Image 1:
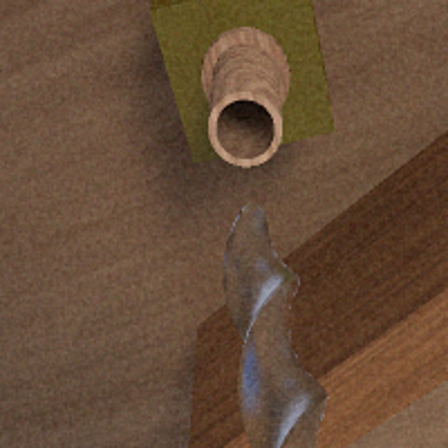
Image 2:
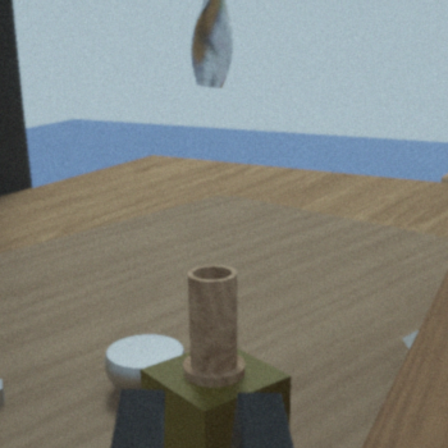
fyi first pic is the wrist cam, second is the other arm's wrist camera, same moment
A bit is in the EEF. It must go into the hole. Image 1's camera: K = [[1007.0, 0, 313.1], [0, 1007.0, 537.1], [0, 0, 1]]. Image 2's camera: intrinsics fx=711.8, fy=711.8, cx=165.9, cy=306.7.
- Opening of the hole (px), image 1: (245, 130)
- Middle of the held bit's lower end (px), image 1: (253, 236)
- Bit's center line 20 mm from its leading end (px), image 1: (268, 317)
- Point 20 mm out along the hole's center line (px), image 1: (244, 179)
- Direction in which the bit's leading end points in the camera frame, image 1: [-0.13, -0.69, 0.71]
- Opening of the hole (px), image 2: (212, 272)
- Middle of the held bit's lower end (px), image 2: (209, 86)
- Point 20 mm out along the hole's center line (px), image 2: (210, 194)
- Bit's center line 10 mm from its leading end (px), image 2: (212, 39)
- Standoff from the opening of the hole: 44.7 mm
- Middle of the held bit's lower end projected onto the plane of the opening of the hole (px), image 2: (212, 269)
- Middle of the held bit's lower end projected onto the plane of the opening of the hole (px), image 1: (253, 114)
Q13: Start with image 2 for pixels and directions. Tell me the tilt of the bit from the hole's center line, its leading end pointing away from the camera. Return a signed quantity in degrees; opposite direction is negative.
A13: 0
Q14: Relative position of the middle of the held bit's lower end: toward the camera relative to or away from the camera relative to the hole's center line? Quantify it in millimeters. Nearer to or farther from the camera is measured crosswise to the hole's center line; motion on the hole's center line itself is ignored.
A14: Away, 2.9 mm
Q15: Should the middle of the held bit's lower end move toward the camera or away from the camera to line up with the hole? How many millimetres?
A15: Toward, 2.9 mm
